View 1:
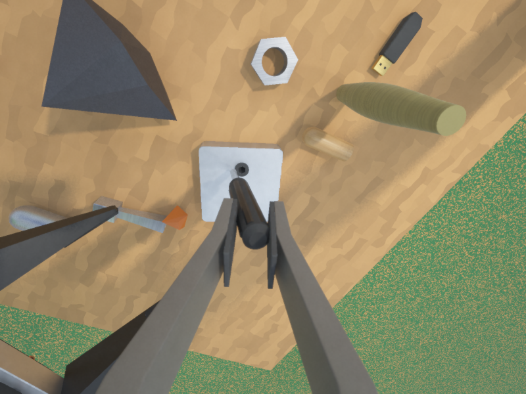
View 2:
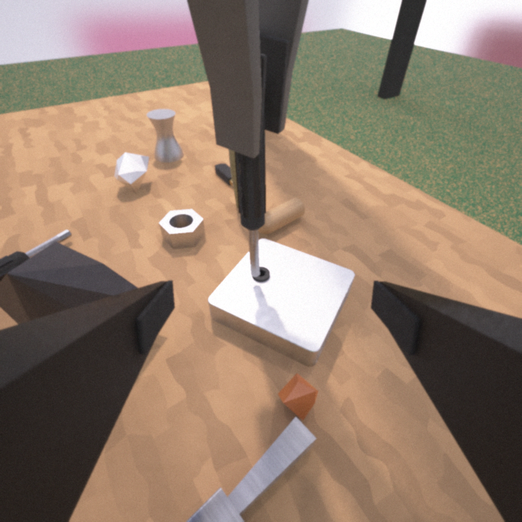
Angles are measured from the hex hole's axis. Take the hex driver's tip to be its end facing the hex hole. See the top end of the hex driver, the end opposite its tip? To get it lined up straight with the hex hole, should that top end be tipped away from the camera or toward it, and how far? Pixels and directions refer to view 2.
Toward the camera, 8 degrees.
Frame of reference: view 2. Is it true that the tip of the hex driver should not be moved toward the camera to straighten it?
Yes
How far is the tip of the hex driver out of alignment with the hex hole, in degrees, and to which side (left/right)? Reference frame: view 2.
2 degrees, right
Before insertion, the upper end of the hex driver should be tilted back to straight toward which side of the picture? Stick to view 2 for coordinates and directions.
Right
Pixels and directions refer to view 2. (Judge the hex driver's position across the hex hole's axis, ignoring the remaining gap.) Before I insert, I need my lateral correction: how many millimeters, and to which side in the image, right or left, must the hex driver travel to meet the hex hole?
4.0 mm, right
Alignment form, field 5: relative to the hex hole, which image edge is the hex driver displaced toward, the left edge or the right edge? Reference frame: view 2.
Left edge
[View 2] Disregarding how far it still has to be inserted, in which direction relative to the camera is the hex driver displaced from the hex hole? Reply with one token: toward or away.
toward
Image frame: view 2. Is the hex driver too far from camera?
No
